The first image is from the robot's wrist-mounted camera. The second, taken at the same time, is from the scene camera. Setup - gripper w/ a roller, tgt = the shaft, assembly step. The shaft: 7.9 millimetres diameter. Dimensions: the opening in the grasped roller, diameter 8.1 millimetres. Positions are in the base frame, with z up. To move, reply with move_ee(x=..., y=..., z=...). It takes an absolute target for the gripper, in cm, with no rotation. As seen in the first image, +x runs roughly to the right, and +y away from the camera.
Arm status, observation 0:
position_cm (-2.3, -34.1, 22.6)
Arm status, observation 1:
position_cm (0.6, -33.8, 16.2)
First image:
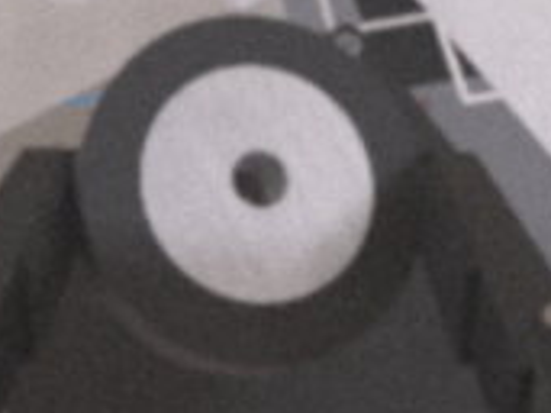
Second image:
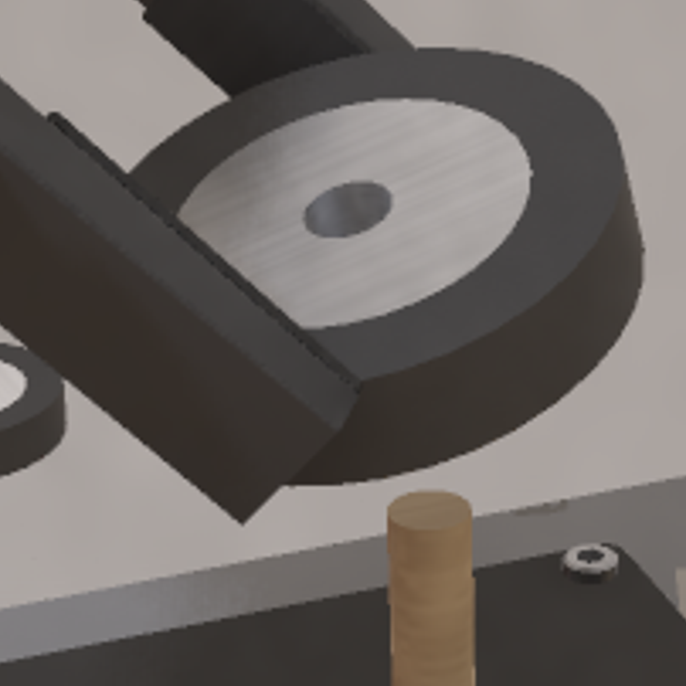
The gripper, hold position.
move_ee(x=0.6, y=-33.8, z=16.2)

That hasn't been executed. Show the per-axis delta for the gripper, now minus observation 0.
(2.9, 0.3, -6.4)

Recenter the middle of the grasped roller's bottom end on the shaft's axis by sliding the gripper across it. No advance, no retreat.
move_ee(x=0.6, y=-33.4, z=16.2)
